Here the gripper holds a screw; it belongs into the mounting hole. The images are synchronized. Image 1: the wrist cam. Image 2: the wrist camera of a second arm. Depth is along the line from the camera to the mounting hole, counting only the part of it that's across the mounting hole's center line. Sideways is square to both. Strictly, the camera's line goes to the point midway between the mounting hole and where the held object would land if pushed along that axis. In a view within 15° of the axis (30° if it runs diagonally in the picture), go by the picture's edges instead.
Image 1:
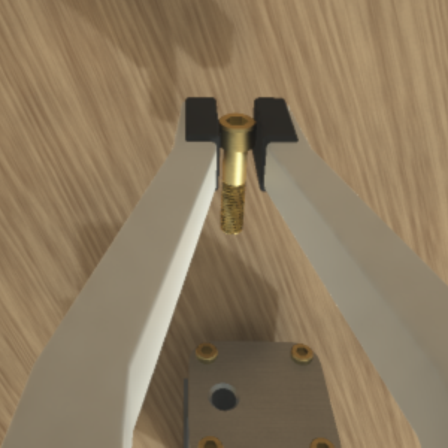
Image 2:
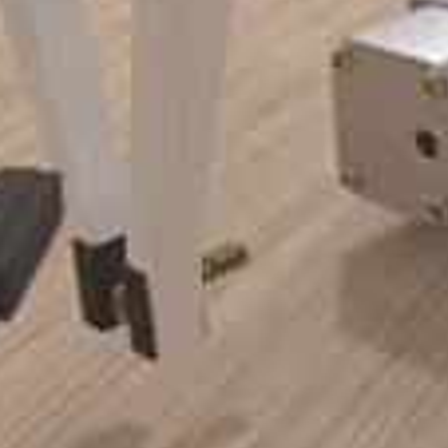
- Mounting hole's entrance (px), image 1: (223, 396)
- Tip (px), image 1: (231, 227)
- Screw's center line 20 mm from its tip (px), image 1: (234, 160)
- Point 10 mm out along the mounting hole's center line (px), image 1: (225, 372)
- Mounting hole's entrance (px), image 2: (424, 146)
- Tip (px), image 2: (241, 253)
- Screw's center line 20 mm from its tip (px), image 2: (166, 287)
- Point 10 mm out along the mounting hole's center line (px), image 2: (394, 160)
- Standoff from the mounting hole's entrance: 56.0 mm
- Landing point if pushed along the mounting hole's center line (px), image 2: (425, 166)
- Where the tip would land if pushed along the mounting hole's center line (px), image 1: (223, 381)
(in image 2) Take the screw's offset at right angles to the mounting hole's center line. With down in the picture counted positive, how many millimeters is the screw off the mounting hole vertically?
4.2 mm
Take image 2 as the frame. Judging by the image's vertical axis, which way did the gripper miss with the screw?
Down
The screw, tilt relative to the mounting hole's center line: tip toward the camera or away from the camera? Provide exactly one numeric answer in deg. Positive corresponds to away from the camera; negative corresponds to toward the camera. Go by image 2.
0.0
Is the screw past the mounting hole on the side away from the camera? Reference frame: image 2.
Yes
